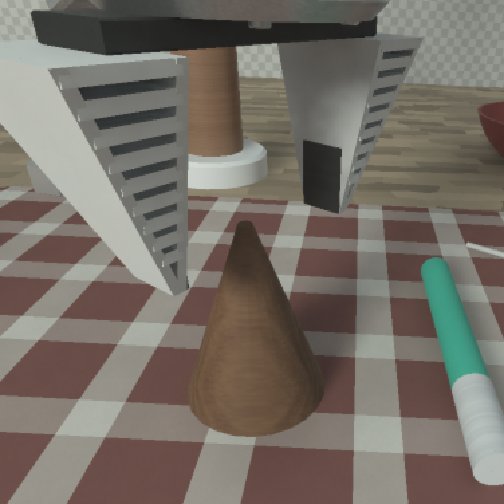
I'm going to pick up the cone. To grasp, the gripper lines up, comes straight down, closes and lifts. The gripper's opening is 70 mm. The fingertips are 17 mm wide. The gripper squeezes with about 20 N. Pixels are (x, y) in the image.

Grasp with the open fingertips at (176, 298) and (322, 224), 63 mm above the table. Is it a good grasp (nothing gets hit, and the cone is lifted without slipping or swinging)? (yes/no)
yes
